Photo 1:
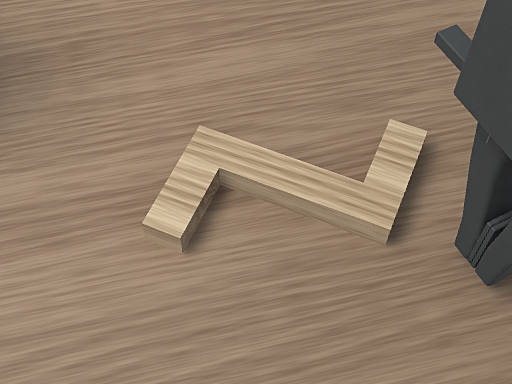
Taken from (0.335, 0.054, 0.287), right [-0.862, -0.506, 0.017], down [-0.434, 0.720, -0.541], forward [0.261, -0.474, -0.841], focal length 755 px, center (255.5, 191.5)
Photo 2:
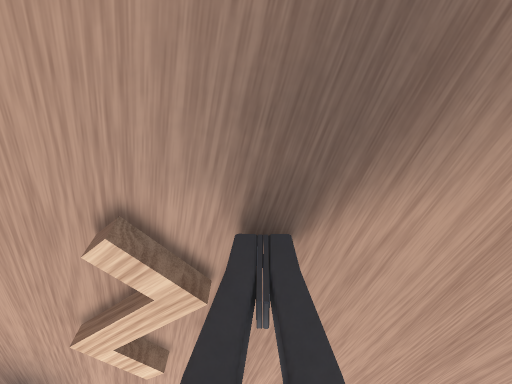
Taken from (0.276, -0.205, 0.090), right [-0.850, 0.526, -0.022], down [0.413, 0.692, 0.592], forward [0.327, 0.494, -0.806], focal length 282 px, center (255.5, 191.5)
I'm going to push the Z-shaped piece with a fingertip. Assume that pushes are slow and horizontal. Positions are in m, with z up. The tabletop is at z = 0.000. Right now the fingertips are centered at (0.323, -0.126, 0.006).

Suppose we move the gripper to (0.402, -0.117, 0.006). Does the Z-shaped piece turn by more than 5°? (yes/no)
no
